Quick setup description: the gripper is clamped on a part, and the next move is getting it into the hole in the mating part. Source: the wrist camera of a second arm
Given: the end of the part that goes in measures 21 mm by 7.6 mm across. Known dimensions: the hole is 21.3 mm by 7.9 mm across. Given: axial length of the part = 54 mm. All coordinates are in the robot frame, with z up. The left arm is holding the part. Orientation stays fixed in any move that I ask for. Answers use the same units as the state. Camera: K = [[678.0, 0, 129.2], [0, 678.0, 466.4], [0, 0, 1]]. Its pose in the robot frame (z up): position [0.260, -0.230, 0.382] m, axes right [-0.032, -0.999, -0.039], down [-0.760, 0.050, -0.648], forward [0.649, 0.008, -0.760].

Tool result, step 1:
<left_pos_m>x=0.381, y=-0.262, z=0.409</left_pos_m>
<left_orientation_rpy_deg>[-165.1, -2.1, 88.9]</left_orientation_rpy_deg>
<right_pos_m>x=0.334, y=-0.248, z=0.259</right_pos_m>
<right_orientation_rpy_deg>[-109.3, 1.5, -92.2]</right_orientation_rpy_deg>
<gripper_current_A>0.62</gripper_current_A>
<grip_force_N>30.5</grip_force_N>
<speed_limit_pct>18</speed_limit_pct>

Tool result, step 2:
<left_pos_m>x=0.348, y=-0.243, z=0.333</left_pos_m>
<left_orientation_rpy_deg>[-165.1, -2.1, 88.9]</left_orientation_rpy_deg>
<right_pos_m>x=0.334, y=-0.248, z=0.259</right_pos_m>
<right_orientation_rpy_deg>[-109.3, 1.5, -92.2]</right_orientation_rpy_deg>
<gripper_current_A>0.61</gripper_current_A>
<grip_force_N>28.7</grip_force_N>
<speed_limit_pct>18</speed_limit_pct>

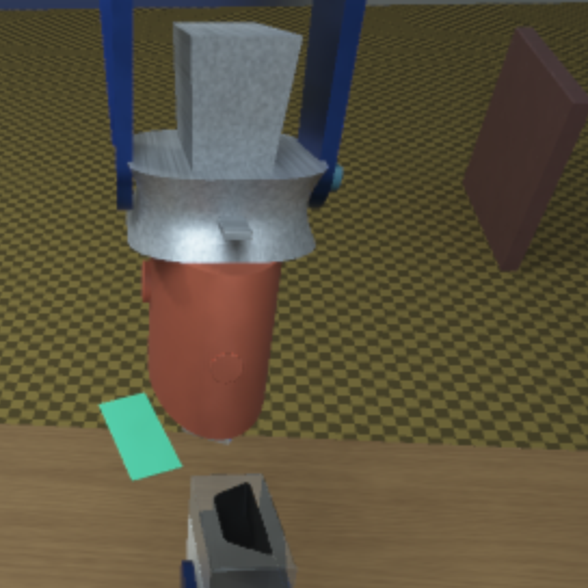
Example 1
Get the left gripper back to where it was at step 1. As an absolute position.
x=0.381, y=-0.262, z=0.409

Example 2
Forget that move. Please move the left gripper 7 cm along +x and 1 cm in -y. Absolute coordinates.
x=0.418, y=-0.253, z=0.333

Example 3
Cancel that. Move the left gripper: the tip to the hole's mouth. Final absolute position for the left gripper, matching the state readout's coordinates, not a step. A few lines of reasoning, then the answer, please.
Now at x=0.348, y=-0.243, z=0.333
Move by x=-0.007, y=-0.007, z=-0.020
x: 0.348 - 0.007 = 0.341
y: -0.243 - 0.007 = -0.250
z: 0.333 - 0.020 = 0.313
So: x=0.341, y=-0.250, z=0.313
